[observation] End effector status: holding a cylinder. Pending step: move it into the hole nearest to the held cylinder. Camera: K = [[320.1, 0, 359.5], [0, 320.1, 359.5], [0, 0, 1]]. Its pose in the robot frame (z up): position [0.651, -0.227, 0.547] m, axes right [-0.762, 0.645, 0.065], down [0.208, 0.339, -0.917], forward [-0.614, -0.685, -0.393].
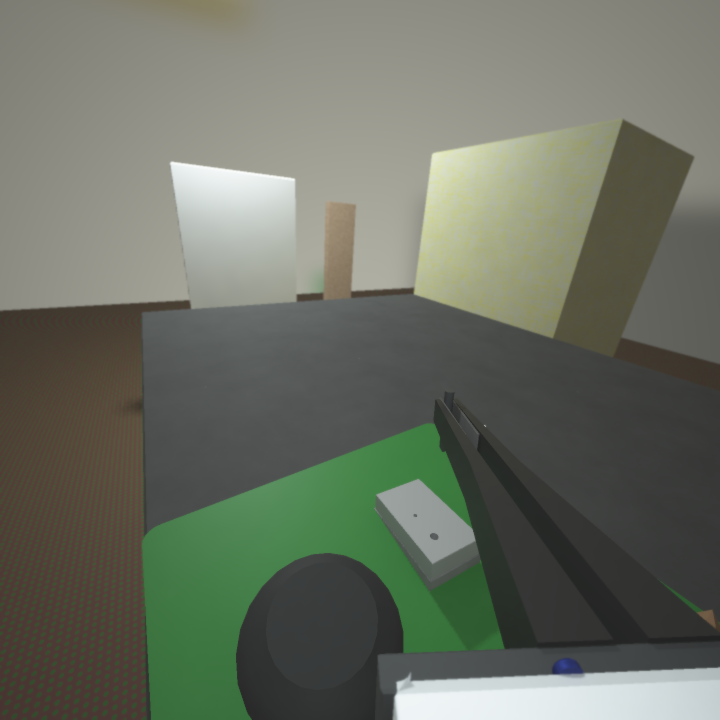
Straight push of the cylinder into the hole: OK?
Yes. It's lined up and straight, so guide it straight in.
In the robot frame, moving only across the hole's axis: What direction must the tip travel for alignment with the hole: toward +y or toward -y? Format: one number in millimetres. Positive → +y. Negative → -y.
0
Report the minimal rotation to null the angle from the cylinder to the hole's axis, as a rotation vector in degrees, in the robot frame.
[0, 0, 0]
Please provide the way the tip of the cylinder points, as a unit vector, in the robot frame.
[0.02, 0.10, -0.99]
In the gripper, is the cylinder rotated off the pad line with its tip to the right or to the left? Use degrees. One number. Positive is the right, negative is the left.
0
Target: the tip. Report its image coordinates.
(443, 451)
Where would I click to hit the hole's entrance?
(434, 536)
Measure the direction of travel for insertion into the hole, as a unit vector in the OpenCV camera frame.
[-0.01, 0.95, 0.30]
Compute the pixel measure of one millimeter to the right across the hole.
1.6
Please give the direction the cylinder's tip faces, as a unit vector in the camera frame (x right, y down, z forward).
[-0.01, 0.95, 0.31]
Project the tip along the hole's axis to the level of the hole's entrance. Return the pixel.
(434, 536)
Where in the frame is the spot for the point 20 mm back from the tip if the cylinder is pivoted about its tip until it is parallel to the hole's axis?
(446, 420)
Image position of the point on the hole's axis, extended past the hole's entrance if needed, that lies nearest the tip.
(443, 451)
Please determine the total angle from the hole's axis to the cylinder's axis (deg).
0°
